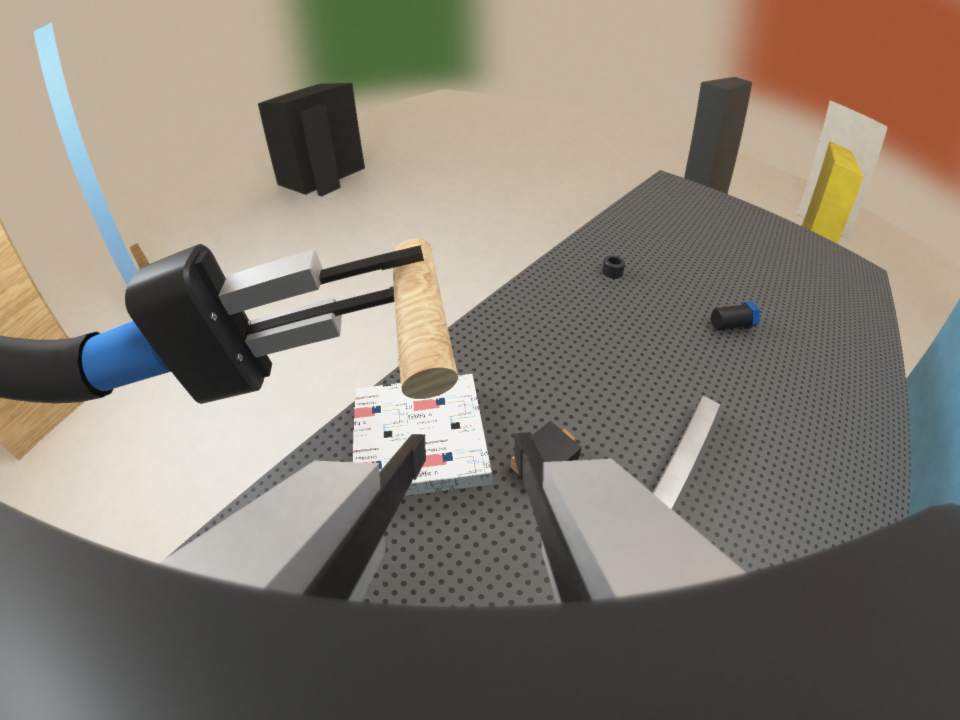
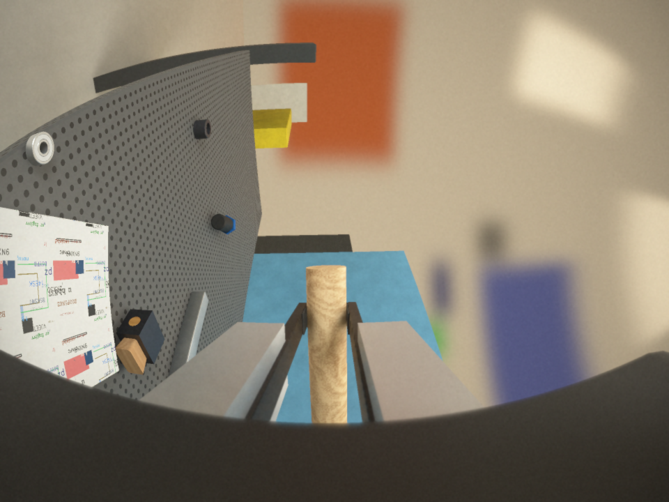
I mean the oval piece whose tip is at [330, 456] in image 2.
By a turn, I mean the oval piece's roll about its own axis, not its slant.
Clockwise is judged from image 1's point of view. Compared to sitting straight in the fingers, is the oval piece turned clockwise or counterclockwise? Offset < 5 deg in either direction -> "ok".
Counterclockwise

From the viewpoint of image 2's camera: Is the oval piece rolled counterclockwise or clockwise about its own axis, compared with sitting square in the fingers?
Clockwise

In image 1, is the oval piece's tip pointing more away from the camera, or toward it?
Toward
